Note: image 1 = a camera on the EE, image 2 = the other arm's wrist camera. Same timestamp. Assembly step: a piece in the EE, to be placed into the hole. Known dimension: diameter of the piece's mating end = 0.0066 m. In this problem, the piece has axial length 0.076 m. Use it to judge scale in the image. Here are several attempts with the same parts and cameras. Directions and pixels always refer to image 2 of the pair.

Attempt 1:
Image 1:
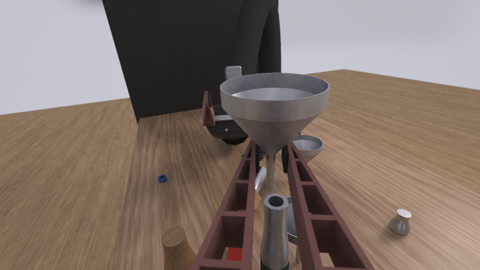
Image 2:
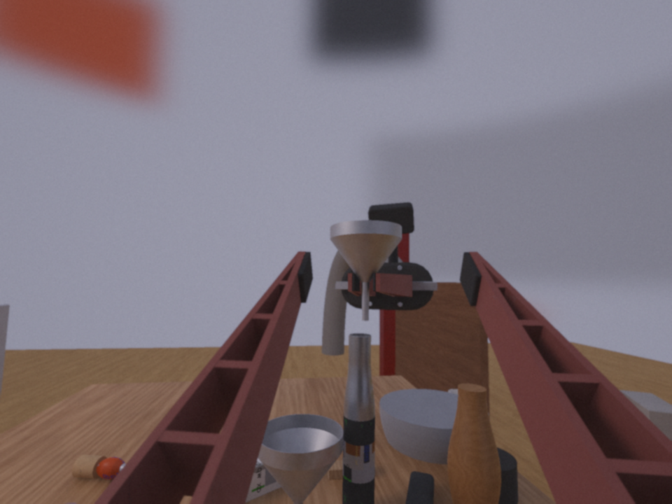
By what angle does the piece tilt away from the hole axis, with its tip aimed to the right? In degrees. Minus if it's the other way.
0

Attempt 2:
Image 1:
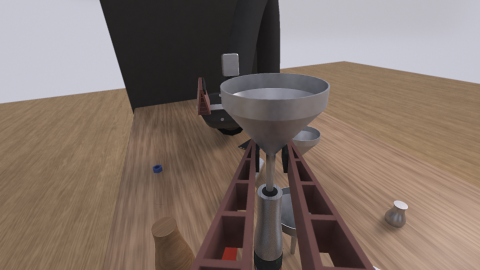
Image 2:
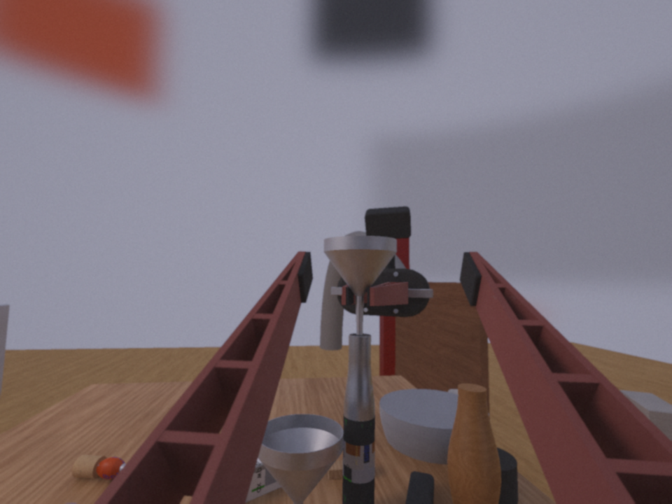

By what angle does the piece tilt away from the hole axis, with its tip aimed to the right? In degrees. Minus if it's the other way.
0

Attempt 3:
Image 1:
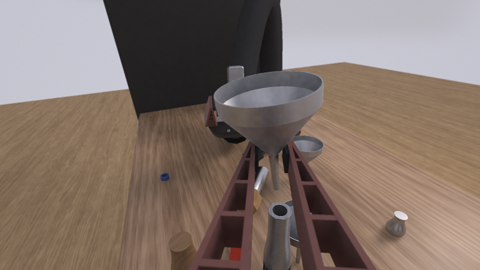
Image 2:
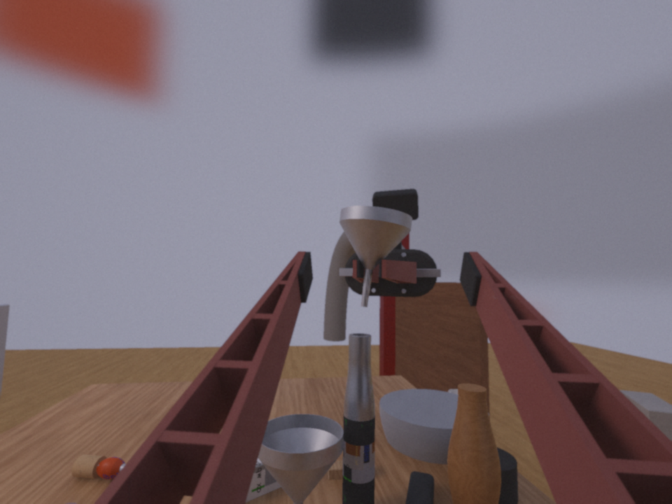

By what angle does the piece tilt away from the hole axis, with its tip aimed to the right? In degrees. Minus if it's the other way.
-7

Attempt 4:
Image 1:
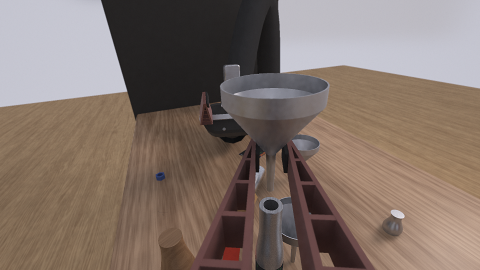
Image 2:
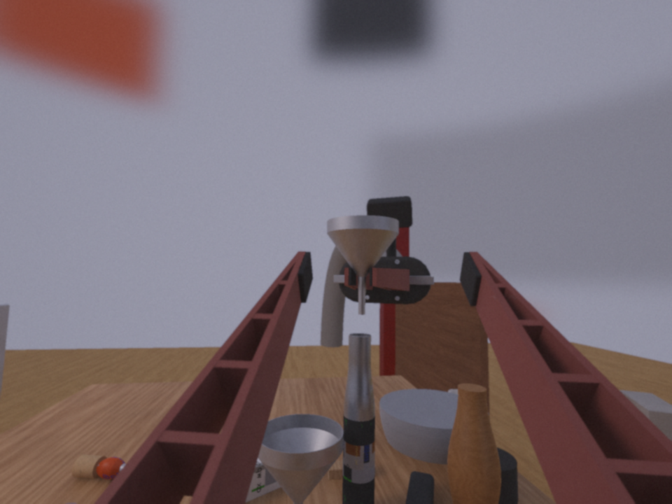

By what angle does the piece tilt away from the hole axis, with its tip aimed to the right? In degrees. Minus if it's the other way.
0

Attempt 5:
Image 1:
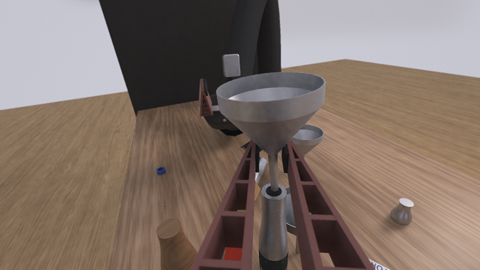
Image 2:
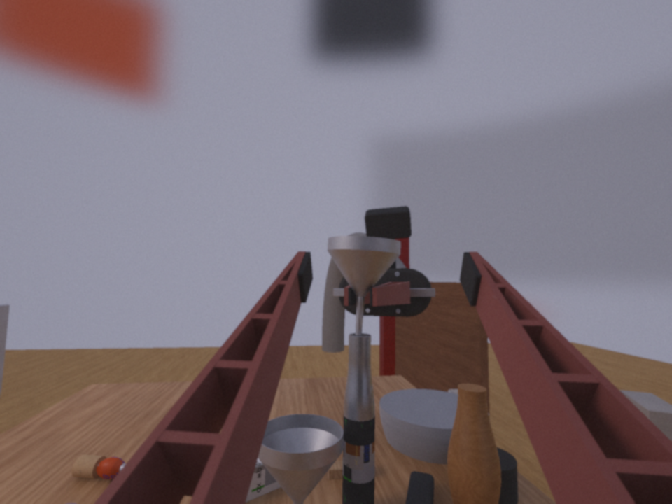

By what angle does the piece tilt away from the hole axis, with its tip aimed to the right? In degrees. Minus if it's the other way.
-3

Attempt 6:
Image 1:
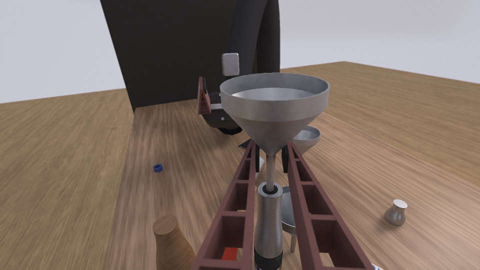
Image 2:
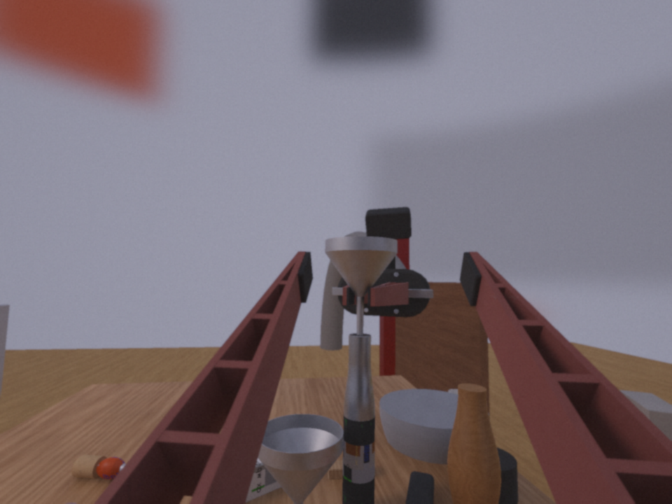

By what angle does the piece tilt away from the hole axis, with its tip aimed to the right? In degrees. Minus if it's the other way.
0
